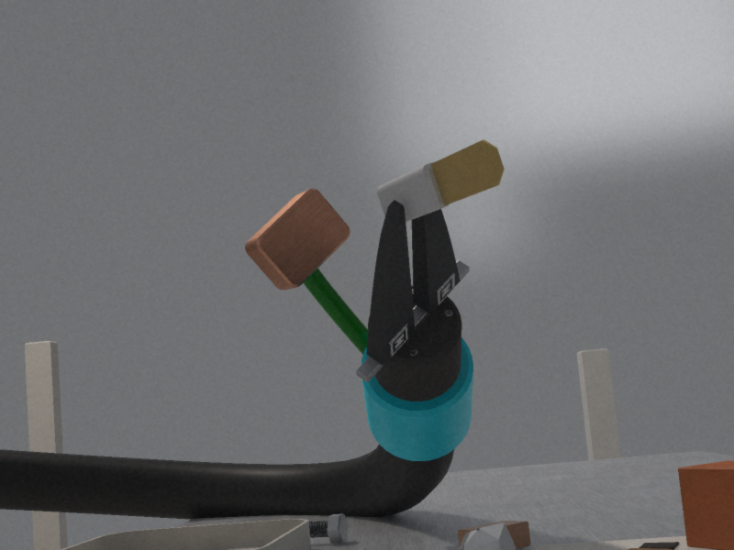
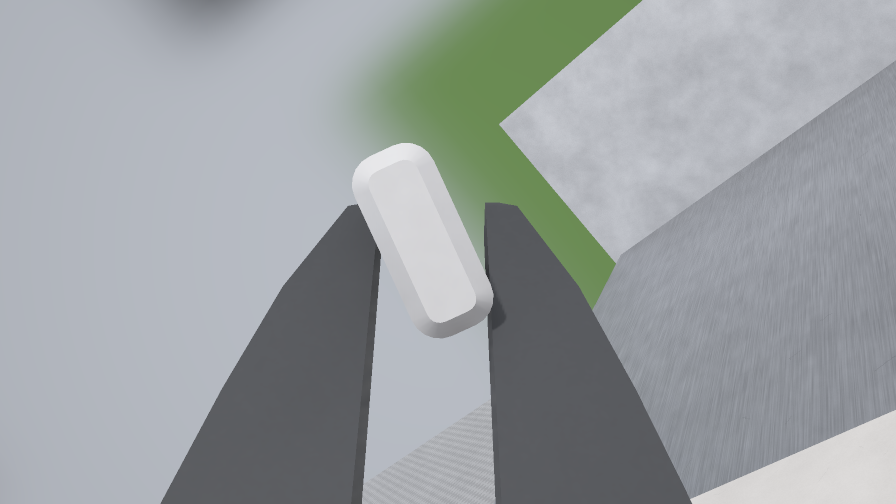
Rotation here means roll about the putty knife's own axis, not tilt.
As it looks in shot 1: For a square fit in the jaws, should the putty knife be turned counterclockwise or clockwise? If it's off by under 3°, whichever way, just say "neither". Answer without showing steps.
Counterclockwise
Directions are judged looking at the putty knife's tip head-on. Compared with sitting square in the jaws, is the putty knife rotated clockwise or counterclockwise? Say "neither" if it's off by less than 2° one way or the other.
Clockwise
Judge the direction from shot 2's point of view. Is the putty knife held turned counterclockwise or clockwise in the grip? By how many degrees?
24.7° counterclockwise
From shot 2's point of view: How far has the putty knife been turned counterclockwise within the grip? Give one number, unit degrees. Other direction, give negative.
24.7
